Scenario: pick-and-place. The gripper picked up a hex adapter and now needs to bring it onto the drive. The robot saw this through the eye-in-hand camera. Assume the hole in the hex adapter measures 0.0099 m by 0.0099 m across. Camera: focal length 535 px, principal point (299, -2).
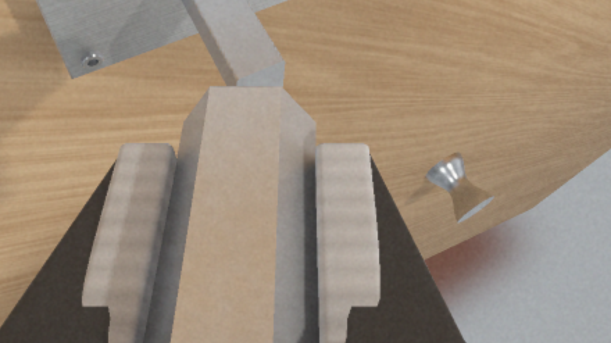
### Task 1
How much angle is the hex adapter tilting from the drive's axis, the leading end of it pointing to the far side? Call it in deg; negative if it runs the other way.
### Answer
15
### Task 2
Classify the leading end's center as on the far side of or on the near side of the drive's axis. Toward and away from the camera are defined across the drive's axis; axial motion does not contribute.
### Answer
Near side
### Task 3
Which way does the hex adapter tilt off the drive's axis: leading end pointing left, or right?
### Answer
Right
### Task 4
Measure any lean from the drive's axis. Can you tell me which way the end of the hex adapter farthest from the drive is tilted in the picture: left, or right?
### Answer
Left
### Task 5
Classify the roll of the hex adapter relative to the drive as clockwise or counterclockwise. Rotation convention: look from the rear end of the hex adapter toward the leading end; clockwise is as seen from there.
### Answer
Counterclockwise
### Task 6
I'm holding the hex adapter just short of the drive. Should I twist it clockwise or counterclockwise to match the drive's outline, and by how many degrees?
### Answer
Clockwise, 3 degrees.
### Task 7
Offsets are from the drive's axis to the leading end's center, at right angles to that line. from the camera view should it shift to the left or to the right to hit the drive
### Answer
to the right
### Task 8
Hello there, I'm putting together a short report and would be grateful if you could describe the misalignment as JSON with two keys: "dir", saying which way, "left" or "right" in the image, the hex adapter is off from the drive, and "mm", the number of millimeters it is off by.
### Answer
{"dir": "left", "mm": 4.5}
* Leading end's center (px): (249, 120)
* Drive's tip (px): (260, 84)
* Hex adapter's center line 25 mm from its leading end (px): (235, 297)
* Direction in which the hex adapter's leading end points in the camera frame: [0.00, -0.68, 0.73]
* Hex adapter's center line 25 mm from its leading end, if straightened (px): (333, 278)
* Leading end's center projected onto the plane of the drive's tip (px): (223, 71)
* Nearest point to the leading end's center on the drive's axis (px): (286, 129)
